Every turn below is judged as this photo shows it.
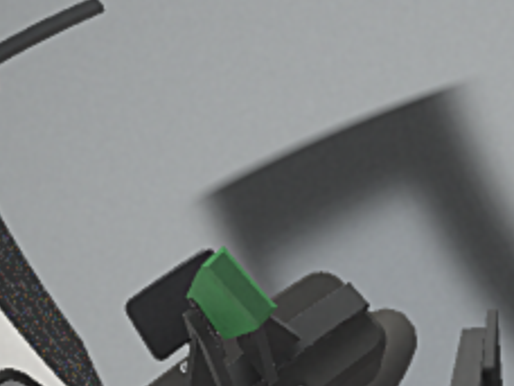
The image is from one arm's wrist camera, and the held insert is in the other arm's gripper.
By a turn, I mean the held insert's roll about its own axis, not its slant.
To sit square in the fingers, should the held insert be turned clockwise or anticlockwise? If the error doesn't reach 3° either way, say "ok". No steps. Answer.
clockwise
